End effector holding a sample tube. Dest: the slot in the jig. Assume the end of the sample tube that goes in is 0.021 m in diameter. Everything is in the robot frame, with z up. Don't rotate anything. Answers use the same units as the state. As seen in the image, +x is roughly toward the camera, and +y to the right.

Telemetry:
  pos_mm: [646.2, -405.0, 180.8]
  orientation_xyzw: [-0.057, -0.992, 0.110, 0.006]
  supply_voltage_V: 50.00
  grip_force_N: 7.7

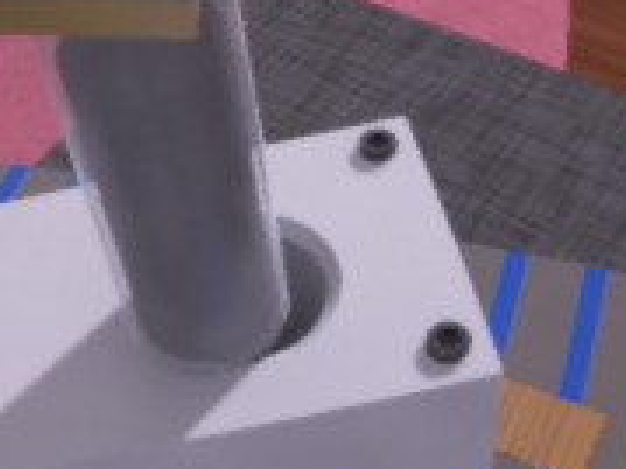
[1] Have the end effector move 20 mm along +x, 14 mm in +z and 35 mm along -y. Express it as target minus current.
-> [20.0, -35.0, 14.0]

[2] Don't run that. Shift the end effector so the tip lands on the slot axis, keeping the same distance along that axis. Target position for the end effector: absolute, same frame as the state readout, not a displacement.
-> [642.8, -399.7, 180.8]
